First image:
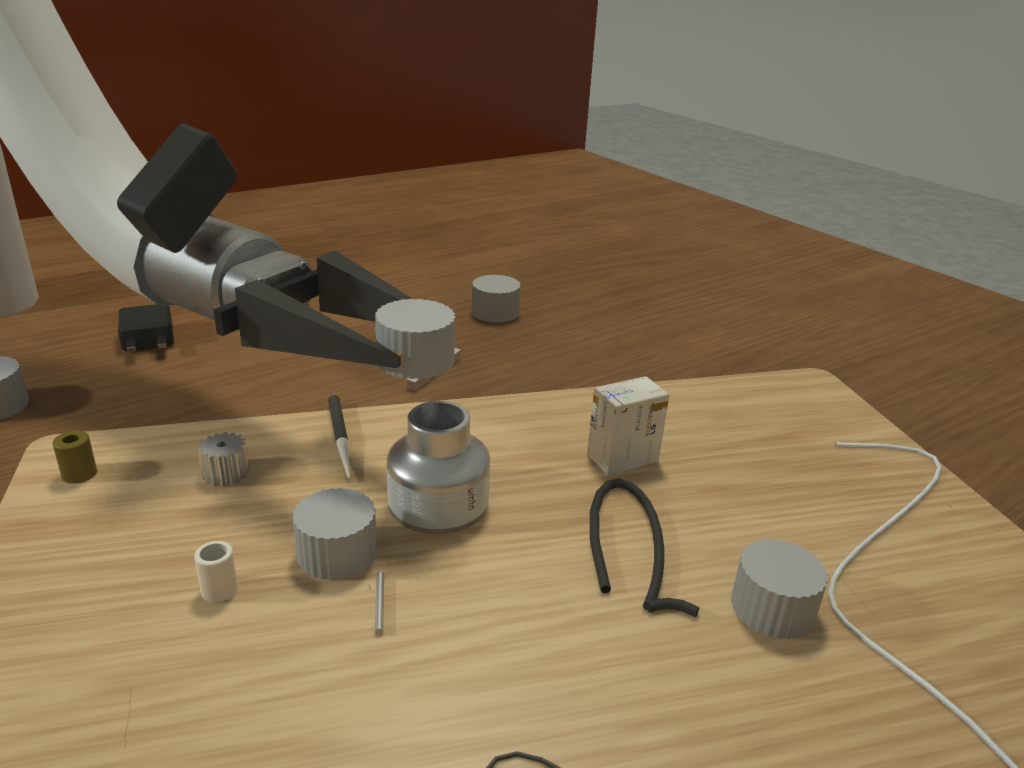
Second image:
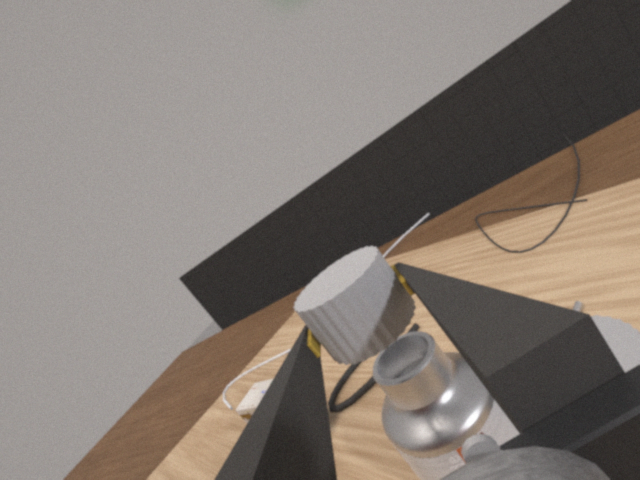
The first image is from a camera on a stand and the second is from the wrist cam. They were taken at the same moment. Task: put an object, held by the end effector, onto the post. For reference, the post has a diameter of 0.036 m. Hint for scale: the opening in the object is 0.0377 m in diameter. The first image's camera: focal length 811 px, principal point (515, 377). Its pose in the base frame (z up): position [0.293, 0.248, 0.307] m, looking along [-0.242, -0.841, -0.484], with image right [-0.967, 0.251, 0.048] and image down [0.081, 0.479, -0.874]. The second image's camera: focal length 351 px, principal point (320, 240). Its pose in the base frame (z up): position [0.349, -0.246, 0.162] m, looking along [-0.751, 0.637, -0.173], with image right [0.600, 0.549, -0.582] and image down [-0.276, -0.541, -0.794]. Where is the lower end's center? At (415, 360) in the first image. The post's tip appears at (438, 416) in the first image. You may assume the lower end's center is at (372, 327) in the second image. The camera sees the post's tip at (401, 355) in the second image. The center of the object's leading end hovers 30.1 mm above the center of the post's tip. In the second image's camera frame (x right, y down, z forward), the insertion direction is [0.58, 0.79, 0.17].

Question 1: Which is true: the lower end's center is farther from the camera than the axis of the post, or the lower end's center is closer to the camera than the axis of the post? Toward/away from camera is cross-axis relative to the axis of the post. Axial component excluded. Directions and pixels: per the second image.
Closer
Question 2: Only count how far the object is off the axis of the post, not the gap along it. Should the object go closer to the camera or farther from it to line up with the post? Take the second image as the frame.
Farther
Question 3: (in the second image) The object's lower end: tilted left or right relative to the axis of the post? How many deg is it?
0 degrees
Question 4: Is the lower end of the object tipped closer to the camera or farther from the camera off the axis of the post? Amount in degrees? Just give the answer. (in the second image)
Closer, 1 degree
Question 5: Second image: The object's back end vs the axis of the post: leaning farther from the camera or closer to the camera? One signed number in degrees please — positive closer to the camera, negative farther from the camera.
-1
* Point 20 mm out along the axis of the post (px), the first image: (439, 385)
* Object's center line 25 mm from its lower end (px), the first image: (415, 320)
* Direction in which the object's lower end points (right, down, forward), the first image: [-0.06, 0.87, 0.48]
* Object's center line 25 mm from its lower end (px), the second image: (339, 283)
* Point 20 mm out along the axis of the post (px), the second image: (379, 325)
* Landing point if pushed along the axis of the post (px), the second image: (409, 377)
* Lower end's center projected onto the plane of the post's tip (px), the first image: (416, 406)
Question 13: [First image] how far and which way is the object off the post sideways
13.1 mm left
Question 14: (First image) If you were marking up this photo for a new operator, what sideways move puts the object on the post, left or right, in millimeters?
Right, 13.1 mm
